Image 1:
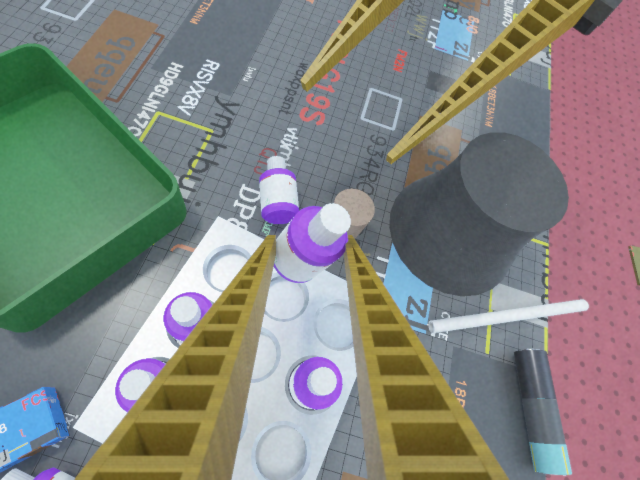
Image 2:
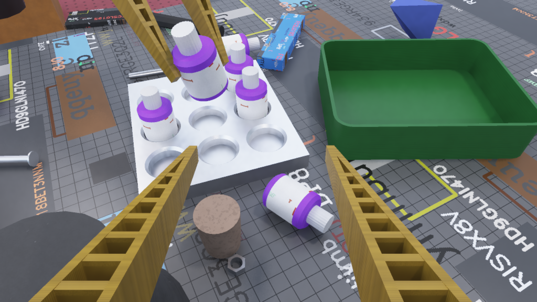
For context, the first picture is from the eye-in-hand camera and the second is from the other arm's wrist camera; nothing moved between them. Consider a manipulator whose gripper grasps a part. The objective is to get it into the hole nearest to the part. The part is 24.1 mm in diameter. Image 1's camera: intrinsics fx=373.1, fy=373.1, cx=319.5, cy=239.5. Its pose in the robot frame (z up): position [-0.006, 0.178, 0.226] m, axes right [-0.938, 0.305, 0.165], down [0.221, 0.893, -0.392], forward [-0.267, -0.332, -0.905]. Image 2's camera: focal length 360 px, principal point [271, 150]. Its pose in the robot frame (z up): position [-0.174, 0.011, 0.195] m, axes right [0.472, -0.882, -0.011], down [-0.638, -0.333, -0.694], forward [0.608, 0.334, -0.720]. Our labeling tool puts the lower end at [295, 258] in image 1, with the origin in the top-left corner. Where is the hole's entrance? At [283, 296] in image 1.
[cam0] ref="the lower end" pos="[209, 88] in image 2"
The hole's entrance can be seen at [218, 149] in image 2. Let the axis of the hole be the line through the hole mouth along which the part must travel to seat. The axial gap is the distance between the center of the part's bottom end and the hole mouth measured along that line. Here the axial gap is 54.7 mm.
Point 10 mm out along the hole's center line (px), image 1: [285, 291]
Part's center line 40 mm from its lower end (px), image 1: [332, 221]
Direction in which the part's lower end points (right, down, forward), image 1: [-0.40, 0.38, 0.83]
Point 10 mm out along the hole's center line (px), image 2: [216, 139]
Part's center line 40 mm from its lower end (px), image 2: [184, 33]
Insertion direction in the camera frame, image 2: [0.01, 0.69, 0.72]
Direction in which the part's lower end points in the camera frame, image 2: [0.17, 0.54, 0.82]
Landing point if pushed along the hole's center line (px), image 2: [220, 151]
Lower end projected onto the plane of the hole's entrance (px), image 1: [285, 291]
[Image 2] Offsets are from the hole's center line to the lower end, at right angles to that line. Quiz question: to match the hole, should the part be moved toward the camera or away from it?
Away from it
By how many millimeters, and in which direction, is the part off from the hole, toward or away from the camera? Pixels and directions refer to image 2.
3 mm toward the camera
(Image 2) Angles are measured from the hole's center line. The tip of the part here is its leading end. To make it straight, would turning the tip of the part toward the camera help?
Yes
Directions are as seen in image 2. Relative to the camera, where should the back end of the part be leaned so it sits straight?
Away from the camera
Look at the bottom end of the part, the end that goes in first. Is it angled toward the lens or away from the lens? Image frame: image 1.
toward
